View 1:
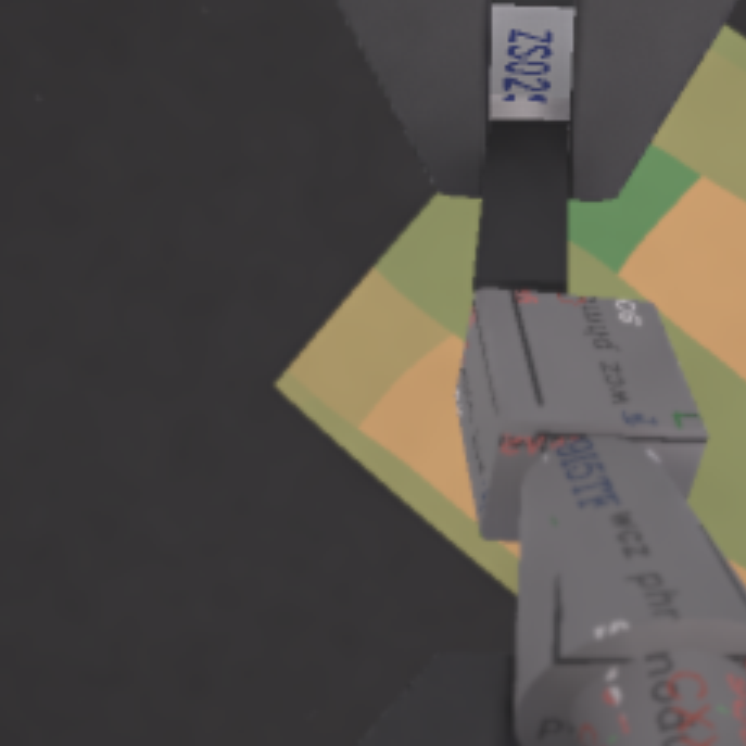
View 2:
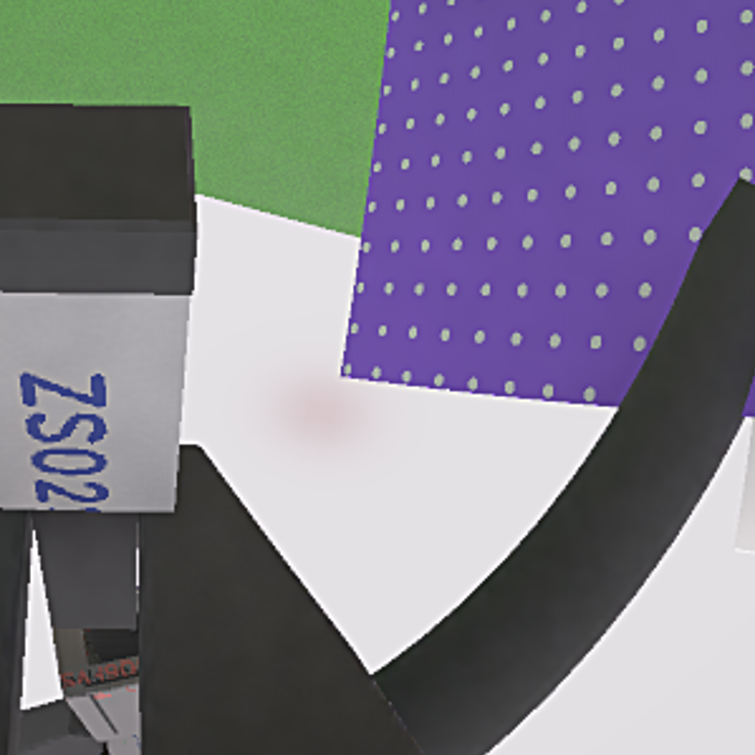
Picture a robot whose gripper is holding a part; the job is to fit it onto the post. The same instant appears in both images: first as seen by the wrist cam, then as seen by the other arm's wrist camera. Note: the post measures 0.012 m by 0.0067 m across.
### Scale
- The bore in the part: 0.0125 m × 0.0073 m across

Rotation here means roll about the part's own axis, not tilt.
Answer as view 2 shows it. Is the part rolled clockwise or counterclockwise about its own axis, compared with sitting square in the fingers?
counterclockwise
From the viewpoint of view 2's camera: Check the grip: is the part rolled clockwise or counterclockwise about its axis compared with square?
counterclockwise
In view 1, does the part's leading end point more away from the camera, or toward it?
away
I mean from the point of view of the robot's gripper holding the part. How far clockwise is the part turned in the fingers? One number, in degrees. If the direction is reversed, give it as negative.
16
